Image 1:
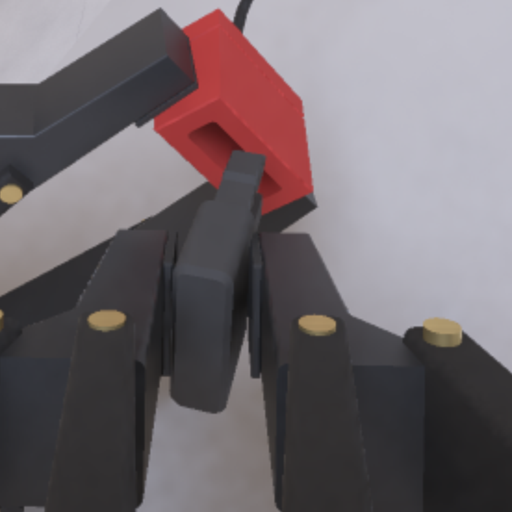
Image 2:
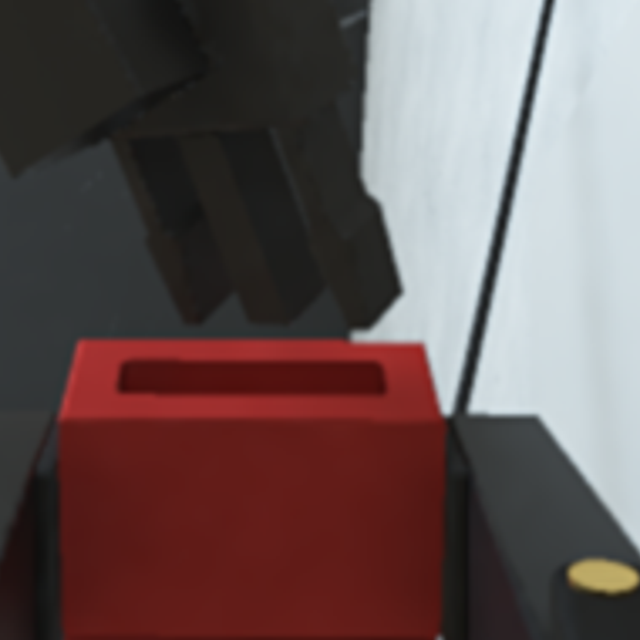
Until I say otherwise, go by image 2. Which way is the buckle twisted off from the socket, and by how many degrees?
Clockwise, 36.2°

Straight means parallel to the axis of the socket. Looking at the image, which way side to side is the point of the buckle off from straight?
Right

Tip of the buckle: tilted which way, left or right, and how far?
19.7° to the right

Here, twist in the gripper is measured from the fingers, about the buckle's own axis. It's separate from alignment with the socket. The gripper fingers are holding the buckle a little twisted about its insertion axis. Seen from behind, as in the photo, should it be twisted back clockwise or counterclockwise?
Counterclockwise

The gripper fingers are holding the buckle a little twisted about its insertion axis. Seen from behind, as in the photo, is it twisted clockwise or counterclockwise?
Clockwise

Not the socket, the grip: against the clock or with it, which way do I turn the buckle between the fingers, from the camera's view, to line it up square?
against

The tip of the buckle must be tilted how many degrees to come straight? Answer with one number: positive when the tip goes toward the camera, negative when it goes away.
+2.9°

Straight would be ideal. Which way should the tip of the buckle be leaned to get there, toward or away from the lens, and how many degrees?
Toward the lens, 2.9°

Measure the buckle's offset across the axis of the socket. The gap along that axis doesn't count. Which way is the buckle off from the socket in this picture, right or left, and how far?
Right, 3 mm

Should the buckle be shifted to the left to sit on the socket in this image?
Yes

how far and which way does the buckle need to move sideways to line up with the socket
3 mm left
